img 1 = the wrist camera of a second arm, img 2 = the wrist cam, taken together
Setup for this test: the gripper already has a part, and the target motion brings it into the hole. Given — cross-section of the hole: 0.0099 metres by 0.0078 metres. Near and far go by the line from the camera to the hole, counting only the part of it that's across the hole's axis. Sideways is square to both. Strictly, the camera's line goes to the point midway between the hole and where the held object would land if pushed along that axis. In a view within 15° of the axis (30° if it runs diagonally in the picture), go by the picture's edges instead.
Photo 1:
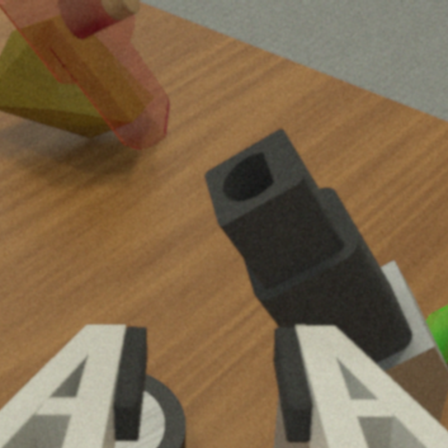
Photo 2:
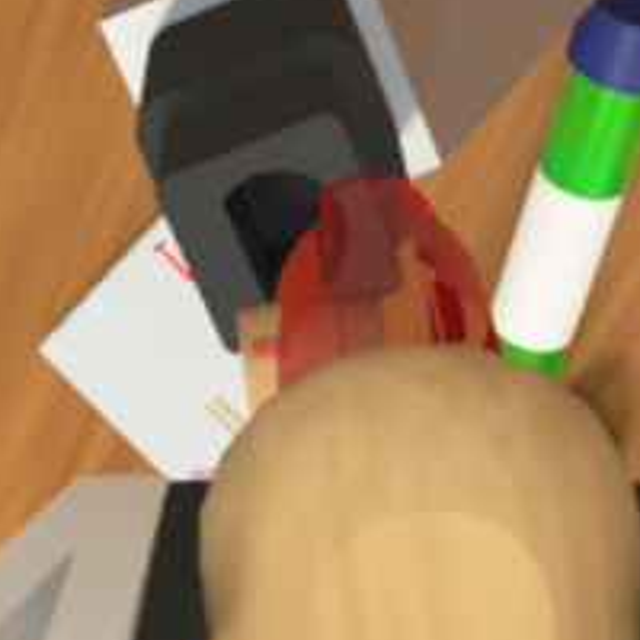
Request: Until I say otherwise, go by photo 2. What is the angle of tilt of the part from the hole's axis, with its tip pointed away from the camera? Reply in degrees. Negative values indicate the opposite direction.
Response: 0
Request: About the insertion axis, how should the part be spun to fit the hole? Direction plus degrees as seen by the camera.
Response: CCW 15°
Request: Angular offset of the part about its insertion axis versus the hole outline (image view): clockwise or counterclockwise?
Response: clockwise
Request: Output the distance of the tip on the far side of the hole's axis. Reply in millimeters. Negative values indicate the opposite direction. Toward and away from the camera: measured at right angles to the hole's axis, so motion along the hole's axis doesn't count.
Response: -4.7
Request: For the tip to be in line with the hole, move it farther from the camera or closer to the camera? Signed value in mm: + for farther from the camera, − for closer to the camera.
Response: 4.7
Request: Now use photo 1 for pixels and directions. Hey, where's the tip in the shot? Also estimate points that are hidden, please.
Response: (153, 127)
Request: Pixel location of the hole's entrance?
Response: (251, 176)
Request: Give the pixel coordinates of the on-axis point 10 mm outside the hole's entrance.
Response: (219, 128)
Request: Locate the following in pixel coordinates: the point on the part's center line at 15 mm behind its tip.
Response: (91, 42)
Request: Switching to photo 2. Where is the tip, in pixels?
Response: (369, 240)
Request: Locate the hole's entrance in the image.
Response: (280, 237)
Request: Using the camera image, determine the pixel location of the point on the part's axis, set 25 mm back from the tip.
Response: (392, 382)
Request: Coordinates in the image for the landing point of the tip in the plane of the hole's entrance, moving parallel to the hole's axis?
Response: (357, 164)
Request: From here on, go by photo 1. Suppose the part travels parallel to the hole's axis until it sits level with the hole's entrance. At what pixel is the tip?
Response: (214, 210)
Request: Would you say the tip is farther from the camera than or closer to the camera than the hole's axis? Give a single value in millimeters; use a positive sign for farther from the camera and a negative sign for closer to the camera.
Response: -1.5
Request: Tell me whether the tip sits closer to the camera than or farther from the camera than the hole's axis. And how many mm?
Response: 1.5 mm closer
